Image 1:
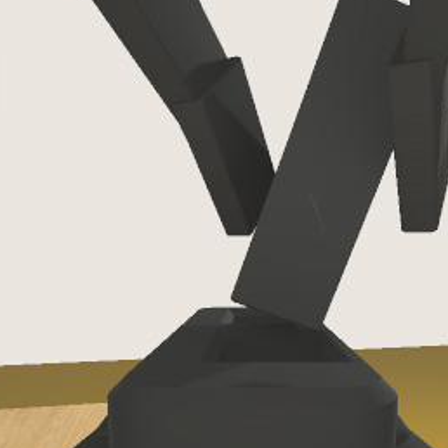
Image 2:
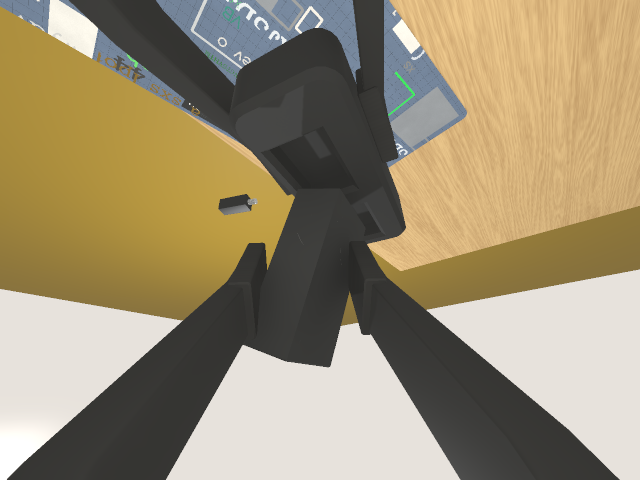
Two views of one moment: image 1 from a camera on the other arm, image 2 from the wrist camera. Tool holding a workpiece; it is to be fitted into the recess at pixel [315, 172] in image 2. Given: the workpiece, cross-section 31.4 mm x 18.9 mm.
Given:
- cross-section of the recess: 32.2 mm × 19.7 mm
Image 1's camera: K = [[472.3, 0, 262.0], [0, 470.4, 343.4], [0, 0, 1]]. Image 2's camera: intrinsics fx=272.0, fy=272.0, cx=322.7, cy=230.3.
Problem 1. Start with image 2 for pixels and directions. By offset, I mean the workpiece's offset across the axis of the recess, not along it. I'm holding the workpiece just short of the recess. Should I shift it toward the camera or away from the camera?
I should shift it toward the camera.
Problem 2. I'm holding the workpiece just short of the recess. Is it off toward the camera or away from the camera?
It's off away from the camera.
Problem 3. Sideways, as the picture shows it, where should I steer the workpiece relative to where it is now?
Further left
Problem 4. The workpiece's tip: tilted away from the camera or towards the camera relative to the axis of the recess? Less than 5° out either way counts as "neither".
Towards
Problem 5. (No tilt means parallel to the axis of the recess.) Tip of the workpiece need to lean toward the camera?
No
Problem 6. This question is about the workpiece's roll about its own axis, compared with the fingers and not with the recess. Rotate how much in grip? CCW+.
-29°
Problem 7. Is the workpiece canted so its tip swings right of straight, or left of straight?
Right
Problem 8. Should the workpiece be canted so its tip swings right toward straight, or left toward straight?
Left
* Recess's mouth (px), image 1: (272, 342)
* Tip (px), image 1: (271, 307)
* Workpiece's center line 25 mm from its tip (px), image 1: (312, 202)
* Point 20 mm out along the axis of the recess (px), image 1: (273, 235)
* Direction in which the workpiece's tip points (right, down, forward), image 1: [-0.35, 0.92, 0.18]
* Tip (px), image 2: (334, 208)
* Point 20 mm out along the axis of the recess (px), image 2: (316, 217)
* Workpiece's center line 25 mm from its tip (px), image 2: (317, 263)
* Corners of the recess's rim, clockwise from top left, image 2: (268, 154), (319, 132), (353, 188), (311, 202)
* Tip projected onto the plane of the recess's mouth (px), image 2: (333, 199)
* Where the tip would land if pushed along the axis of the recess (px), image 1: (271, 328)
